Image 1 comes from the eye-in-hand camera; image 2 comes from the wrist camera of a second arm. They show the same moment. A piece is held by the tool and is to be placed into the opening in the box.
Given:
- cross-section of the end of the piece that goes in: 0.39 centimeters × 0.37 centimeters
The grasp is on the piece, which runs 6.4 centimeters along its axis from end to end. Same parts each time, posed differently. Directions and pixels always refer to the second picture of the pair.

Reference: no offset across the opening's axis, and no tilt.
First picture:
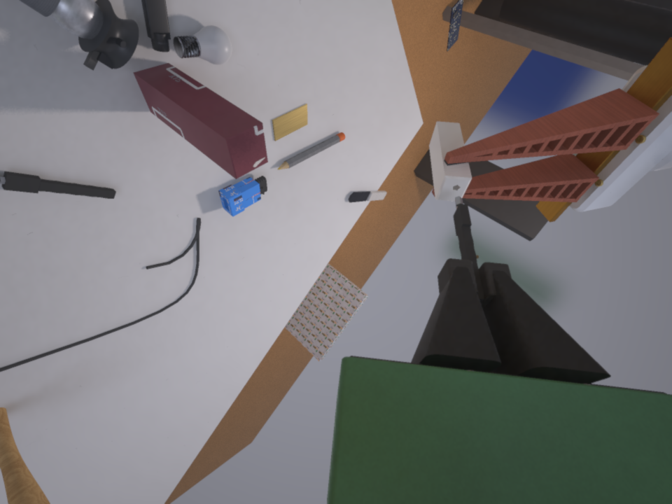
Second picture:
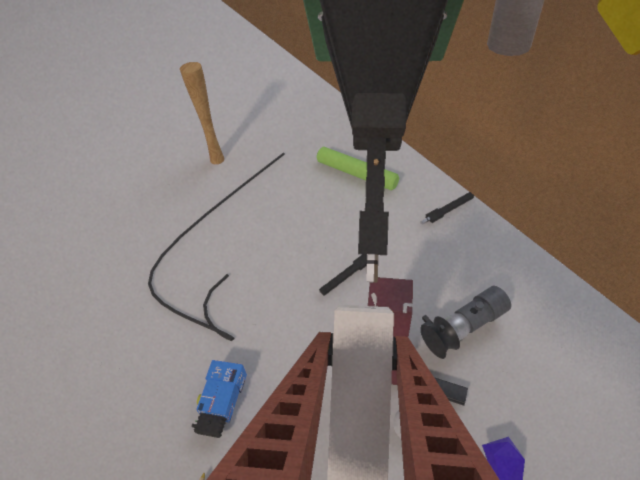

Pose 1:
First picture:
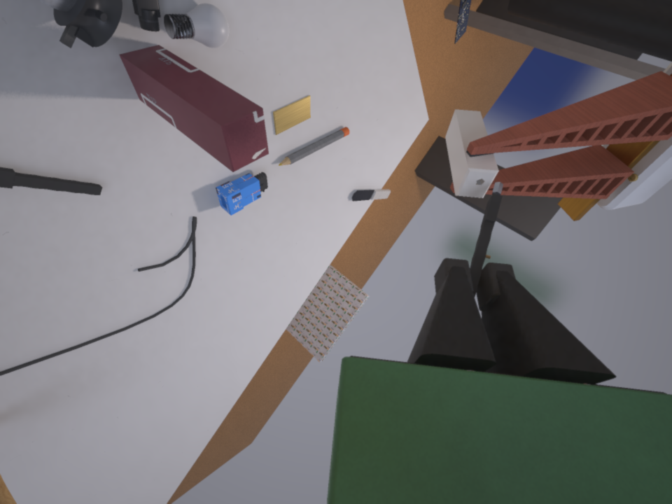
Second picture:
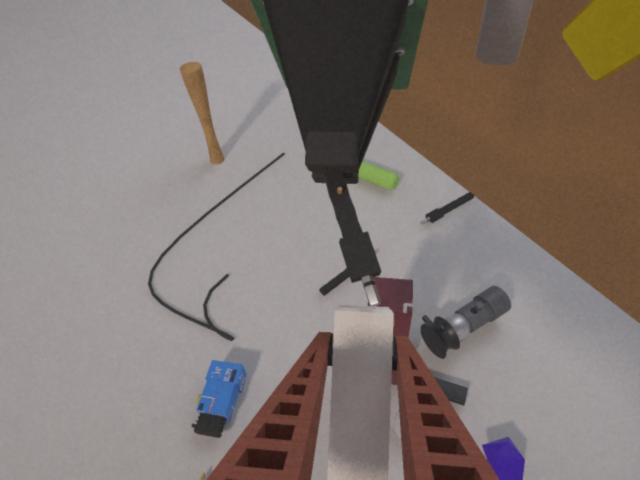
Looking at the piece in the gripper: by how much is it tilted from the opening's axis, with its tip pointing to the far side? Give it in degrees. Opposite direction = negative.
-15

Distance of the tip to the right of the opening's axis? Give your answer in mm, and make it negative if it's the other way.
+2

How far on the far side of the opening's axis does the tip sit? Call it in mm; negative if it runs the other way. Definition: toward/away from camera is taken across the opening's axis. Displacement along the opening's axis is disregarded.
-9

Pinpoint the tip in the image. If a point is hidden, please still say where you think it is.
[375, 304]

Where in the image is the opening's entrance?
[370, 307]

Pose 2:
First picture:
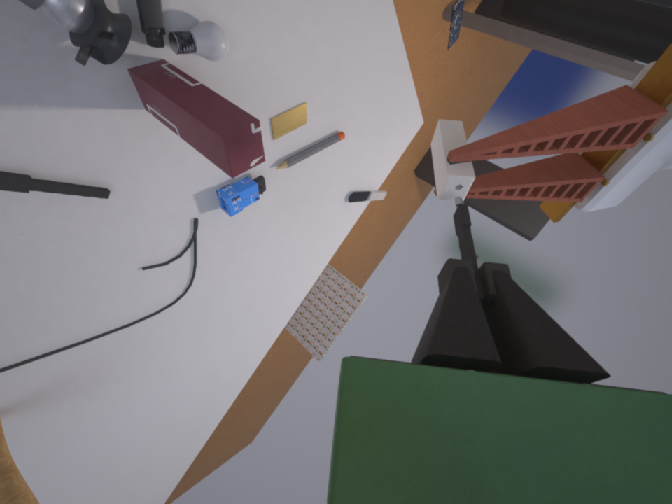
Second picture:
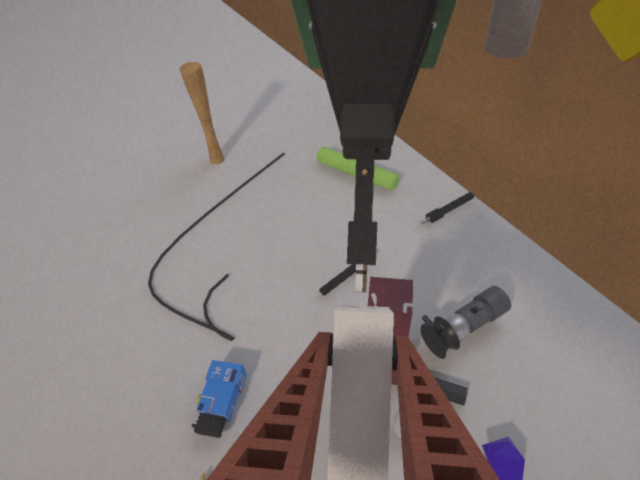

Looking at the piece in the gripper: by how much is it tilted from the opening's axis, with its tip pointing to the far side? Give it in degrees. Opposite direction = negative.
0

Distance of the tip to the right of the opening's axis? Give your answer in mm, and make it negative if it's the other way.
-4

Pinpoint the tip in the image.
[360, 292]

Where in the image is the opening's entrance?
[370, 307]
